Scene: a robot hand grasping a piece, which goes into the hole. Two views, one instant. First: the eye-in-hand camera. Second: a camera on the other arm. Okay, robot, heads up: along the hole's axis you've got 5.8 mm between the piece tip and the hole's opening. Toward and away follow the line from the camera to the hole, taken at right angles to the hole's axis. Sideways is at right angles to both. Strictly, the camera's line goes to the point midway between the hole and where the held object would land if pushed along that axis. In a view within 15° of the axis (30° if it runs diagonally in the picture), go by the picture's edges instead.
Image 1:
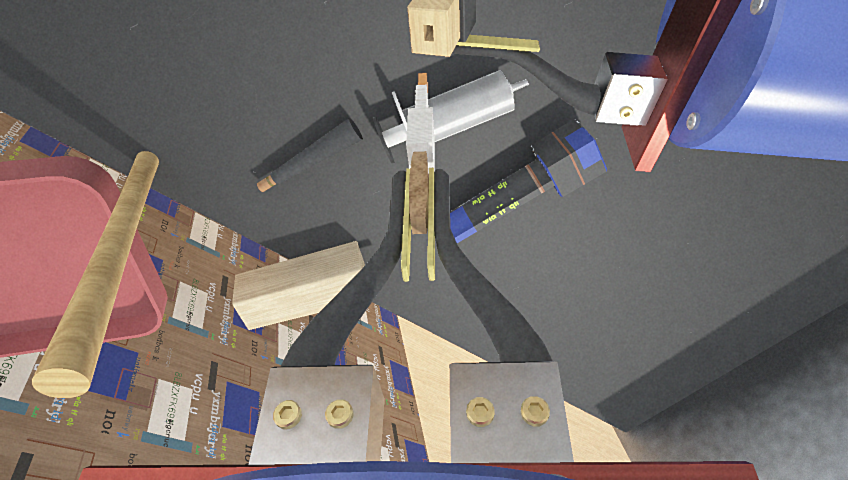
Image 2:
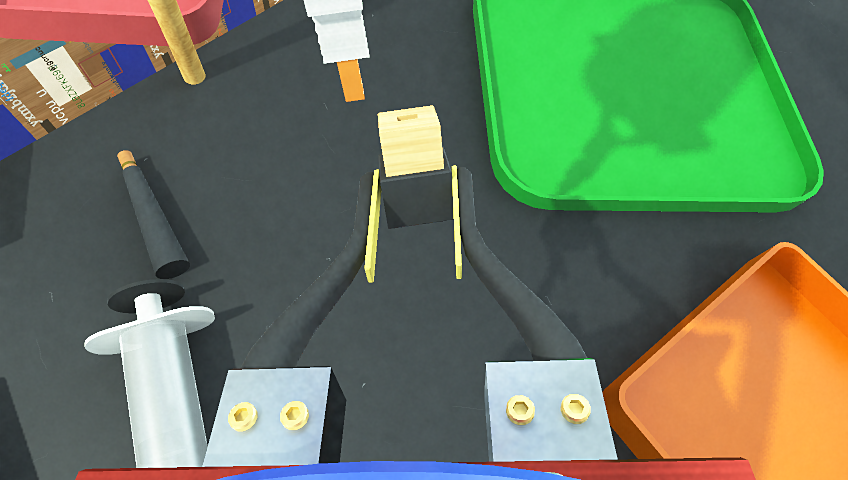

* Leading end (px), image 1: [423, 79]
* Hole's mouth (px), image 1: [428, 33]
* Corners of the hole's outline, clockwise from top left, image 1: [423, 24], [432, 25], [434, 41], [424, 40]
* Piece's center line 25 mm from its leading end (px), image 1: [421, 135]
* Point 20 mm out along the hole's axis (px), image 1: [404, 73]
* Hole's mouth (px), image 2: [407, 117]
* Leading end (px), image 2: [355, 97]
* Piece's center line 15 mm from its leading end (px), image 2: [341, 32]
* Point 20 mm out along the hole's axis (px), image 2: [395, 21]
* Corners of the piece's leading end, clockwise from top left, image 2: [345, 95], [364, 93], [364, 99], [346, 102]
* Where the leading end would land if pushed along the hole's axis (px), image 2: [359, 123]
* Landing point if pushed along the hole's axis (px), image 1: [429, 68]
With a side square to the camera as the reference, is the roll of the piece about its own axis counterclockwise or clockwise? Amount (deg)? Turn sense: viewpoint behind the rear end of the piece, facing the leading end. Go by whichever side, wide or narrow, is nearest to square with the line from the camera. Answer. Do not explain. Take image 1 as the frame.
6° counterclockwise
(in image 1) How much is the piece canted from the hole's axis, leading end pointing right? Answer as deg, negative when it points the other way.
-15
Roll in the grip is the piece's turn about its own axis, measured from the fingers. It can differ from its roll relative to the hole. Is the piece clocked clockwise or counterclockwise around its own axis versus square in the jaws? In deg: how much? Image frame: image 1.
0°
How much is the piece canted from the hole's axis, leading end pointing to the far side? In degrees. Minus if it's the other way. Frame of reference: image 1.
9
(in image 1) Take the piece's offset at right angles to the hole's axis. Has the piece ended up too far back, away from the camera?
Yes
